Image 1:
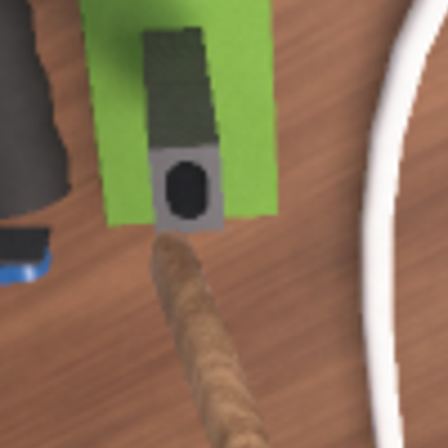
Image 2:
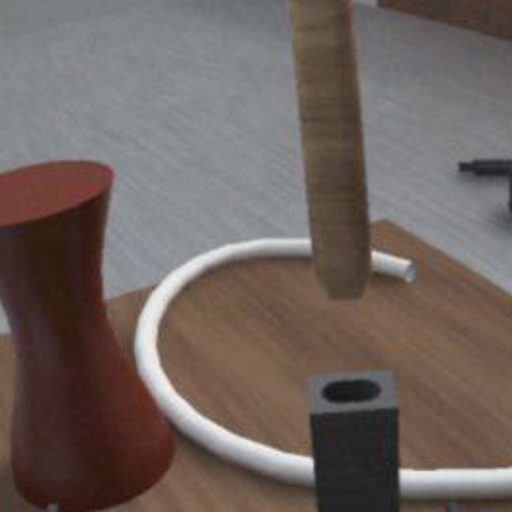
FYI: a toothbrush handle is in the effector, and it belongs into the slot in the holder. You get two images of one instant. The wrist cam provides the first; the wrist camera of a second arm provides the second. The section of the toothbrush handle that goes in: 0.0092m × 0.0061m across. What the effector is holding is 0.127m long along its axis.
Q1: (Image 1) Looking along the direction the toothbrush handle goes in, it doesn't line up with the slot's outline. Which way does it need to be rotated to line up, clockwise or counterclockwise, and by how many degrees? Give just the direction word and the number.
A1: counterclockwise 13
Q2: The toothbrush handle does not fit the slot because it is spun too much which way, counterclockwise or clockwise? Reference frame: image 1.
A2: clockwise
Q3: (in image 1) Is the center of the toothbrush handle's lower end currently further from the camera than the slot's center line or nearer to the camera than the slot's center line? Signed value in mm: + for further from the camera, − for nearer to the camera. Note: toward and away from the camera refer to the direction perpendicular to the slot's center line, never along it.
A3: -0.3
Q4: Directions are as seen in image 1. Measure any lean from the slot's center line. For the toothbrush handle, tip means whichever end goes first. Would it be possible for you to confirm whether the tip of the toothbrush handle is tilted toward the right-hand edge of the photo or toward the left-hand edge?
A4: It is tilted toward the left-hand edge.
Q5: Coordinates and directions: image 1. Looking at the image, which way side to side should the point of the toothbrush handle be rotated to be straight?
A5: Right
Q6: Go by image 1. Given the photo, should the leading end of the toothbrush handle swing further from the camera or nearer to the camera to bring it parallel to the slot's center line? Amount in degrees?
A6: 0°
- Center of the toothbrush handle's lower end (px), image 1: (166, 246)
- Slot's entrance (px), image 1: (187, 190)
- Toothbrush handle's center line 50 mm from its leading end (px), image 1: (232, 421)
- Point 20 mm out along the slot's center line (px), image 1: (192, 246)
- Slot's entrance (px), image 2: (351, 391)
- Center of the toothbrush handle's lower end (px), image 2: (344, 296)
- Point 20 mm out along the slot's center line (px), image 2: (345, 285)
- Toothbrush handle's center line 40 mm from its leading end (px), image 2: (323, 36)
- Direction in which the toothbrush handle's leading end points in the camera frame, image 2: [0.11, 0.85, 0.52]
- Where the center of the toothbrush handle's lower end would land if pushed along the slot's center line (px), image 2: (351, 404)
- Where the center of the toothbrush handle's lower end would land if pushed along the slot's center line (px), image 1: (162, 190)
